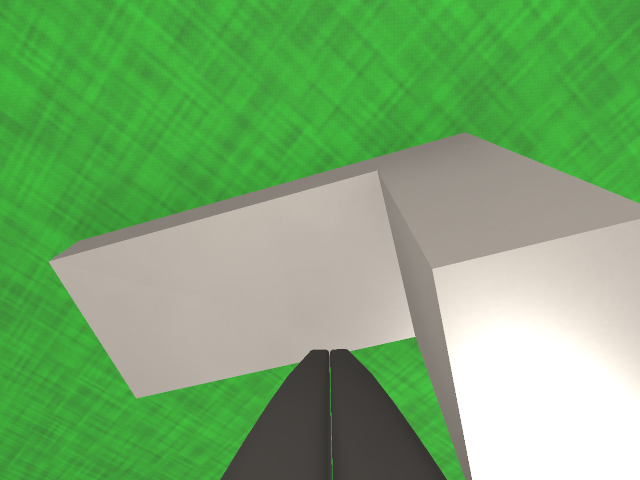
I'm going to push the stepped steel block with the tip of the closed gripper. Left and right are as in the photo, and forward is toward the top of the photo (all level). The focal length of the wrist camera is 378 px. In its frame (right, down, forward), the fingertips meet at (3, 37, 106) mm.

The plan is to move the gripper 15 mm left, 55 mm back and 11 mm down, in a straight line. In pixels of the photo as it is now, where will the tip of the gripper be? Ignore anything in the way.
(287, 466)

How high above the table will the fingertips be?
19 mm

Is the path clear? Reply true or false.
true

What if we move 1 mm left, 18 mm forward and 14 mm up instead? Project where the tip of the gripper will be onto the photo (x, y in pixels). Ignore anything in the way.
(325, 352)

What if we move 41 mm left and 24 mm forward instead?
(169, 296)

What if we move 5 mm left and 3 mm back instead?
(311, 379)
